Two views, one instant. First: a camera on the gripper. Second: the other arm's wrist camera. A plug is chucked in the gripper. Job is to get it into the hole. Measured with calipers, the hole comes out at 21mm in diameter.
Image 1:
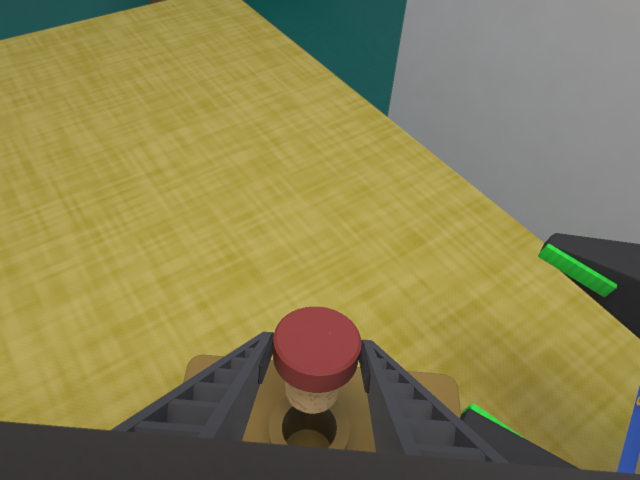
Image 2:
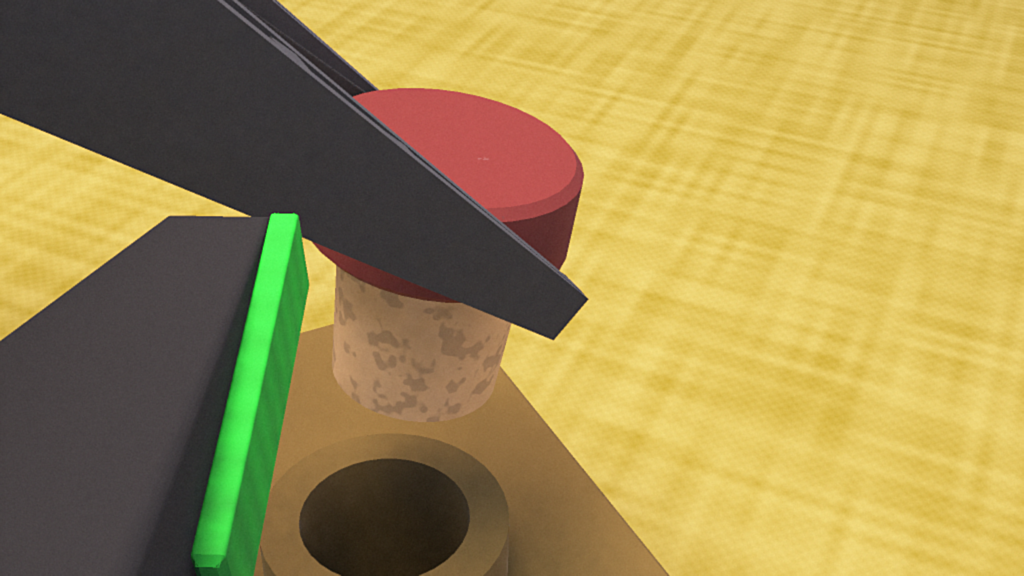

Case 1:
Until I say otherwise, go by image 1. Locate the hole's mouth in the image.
(309, 426)
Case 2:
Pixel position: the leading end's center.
(311, 389)
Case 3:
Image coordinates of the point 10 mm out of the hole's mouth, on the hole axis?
(310, 415)
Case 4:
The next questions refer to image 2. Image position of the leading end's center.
(414, 369)
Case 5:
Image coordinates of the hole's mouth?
(384, 517)
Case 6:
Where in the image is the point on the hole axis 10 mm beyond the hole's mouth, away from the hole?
(382, 457)
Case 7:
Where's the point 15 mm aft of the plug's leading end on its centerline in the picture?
(431, 259)
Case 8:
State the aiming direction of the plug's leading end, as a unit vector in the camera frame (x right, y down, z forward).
[-0.17, 0.83, 0.53]
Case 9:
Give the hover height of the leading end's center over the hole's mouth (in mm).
21.6
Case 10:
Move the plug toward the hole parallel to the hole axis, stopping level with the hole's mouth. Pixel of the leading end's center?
(417, 504)
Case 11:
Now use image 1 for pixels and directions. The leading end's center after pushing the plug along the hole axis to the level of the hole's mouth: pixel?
(309, 415)
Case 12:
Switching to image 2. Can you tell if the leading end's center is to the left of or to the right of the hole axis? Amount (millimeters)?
4.1 mm right
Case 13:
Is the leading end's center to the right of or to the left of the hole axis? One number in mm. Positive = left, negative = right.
-4.1
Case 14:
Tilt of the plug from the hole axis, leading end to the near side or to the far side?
Near side
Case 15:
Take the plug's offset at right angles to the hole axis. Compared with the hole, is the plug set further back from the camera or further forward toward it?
Further back
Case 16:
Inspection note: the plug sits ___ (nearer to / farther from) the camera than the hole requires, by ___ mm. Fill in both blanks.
Farther from, 1.8 mm
